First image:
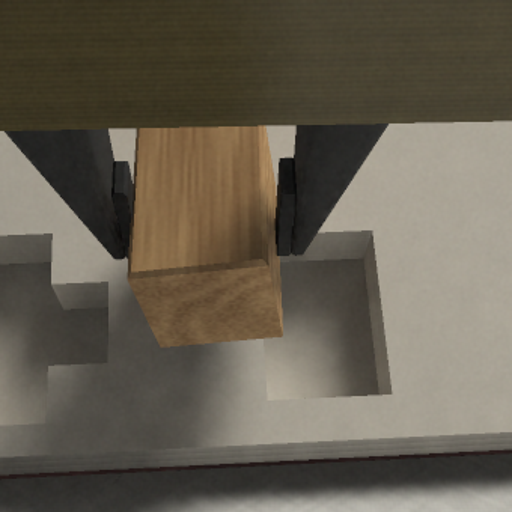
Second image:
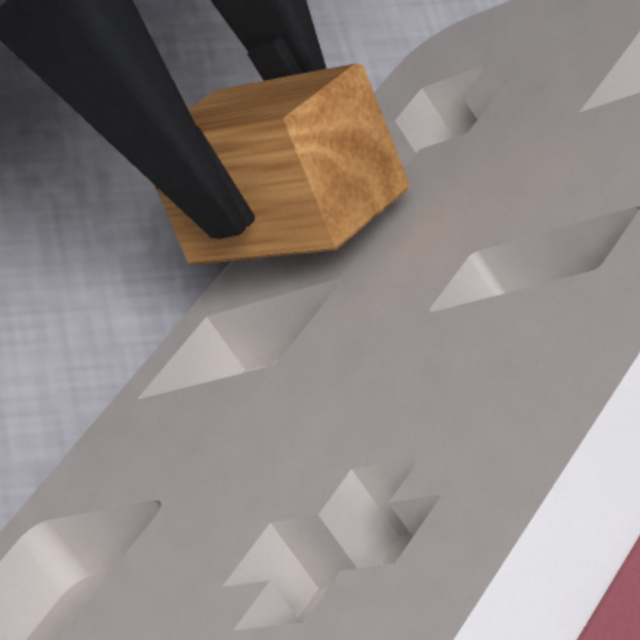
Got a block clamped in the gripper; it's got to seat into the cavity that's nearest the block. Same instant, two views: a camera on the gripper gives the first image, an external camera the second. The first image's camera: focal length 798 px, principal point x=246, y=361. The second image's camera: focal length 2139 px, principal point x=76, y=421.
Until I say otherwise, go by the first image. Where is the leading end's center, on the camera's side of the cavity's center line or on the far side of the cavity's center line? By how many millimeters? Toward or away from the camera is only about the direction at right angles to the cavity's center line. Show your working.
The first image: leading end at x=221, y=266, cavity at x=322, y=311
The second image: leading end at x=298, y=228, cavity at x=239, y=339
Let g be the gap along the axis, d the offset away from the first image's camera, and s the offset to the right in the first image
s ≈ -18.7 mm
In the first image it looks 3.6 mm out along the axis: 0.41 g + 0.9 d + 0.14 s = 3.6
In the second image it looks 8.7 mm out along the axis: 0.95 g - 0.27 d - 0.17 s = 8.7
Solving: g = 6.9 mm, d = 3.8 mm
Answer: 3.8 mm to the far side
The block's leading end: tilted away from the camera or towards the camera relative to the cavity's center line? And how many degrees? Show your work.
Leading end at x=221, y=266
20 mm back along its center line: x=199, y=193
If it were straight, that would be at x=219, y=207
The difference has a component of 13.7 px away from the camera
At about 5.68 px/mm, that's 13.7 / 5.68 = 2.4 mm
Its tail end leans asin(2.4 / 20) = 7° that way, so its leading end points towards the camera
Answer: 7° towards
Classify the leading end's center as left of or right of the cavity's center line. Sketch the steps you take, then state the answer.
Leading end at x=221, y=266, cavity at x=322, y=311
Gap along the axis ≈ 7.0 mm
Pushed straight in, it lands at x=222, y=283
Its miss has a component of 101.7 px left
Scale that way ≈ 5.45 px/mm
Offset = 101.7 / 5.45 = 18.7 mm
Answer: left
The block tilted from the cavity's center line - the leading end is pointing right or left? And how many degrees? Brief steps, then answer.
Leading end at x=221, y=266
20 mm back along its center line: x=199, y=193
If it were straight, that would be at x=219, y=207
The difference has a component of 21.4 px left
At about 6.5 px/mm, that's 21.4 / 6.5 = 3.3 mm
Its tail end leans asin(3.3 / 20) = 9° that way, so its leading end points right
Answer: 9° right
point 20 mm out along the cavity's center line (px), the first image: x=334, y=261
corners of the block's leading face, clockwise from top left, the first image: x=170, y=205, x=272, y=194, x=279, y=335, x=166, y=345
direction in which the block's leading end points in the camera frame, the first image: [0.14, 0.46, 0.87]
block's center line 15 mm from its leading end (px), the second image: x=263, y=144
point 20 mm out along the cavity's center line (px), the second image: x=167, y=239
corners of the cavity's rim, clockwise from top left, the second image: x=206, y=316, x=345, y=276, x=275, y=364, x=136, y=399
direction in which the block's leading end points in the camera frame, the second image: [0.40, 0.86, 0.33]
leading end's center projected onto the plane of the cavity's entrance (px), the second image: x=322, y=263
